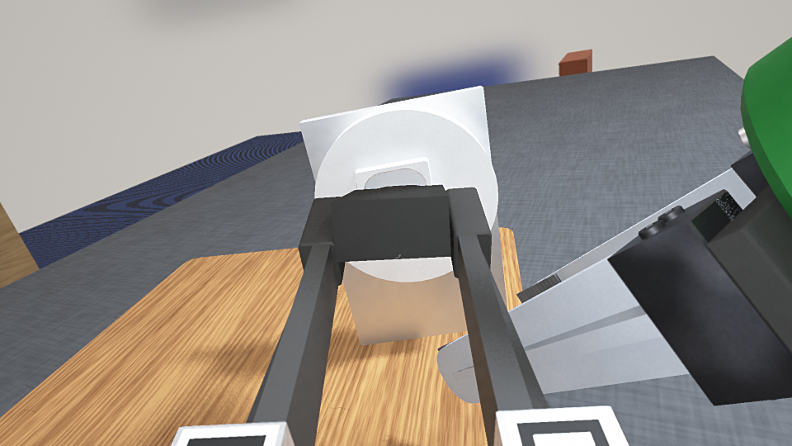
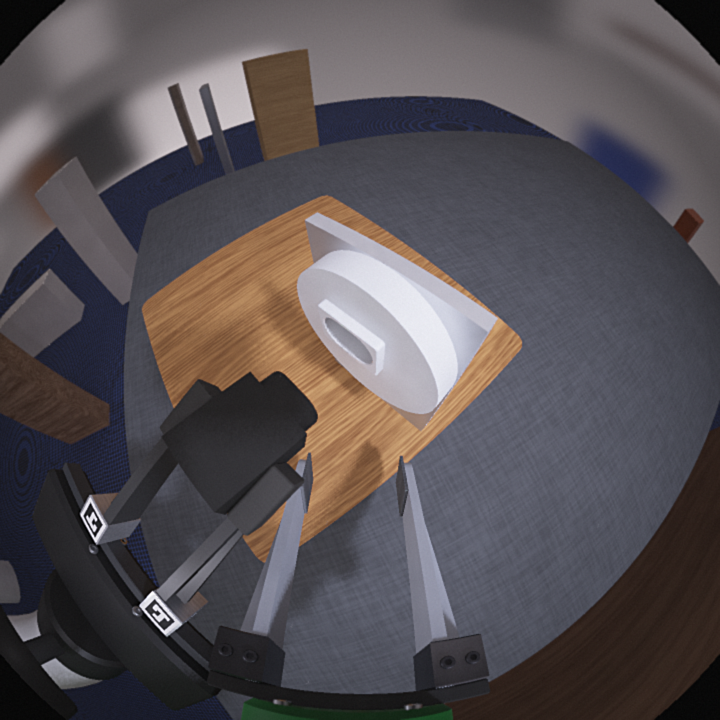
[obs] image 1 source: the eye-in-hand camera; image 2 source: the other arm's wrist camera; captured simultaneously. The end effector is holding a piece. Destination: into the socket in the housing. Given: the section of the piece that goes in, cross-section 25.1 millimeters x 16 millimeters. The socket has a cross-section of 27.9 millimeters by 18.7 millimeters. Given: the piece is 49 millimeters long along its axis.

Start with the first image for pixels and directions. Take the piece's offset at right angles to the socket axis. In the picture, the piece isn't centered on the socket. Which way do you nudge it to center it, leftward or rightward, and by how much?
Leftward, 2.7 mm
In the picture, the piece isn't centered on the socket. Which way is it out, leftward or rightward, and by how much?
Rightward, 2.7 mm
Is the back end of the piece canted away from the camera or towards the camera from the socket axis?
towards
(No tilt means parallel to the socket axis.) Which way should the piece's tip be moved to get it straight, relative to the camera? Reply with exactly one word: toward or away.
toward
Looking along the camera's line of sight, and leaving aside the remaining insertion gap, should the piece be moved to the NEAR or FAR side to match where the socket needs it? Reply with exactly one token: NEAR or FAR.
FAR
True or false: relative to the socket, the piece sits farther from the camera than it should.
False
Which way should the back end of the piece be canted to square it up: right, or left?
It should be canted right.
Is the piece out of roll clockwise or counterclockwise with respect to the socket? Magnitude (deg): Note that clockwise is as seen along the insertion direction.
6° clockwise
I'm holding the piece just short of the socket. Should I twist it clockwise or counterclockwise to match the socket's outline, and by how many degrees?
Counterclockwise, 6 degrees.
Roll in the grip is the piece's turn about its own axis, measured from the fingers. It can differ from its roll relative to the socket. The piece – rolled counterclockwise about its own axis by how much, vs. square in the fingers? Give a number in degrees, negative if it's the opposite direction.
0
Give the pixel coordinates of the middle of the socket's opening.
[395, 191]
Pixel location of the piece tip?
[401, 206]
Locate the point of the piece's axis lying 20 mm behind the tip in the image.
[397, 214]
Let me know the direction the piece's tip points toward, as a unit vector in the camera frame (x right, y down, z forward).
[0.07, -0.16, 0.99]
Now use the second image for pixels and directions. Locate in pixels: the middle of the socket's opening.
[347, 341]
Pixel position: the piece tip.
[296, 395]
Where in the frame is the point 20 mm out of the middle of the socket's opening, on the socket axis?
[312, 373]
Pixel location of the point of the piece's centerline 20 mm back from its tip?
[254, 428]
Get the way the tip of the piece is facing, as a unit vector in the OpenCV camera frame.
[0.66, -0.53, 0.54]
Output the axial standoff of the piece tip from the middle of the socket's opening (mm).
31.4
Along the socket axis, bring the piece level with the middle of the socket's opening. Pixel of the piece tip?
[353, 341]
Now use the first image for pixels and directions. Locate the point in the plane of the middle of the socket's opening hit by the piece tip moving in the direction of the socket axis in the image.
[402, 180]
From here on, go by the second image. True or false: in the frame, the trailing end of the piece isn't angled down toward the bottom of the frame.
True
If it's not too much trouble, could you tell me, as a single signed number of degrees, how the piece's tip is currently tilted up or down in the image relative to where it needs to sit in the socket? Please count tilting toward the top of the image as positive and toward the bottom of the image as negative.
-6°
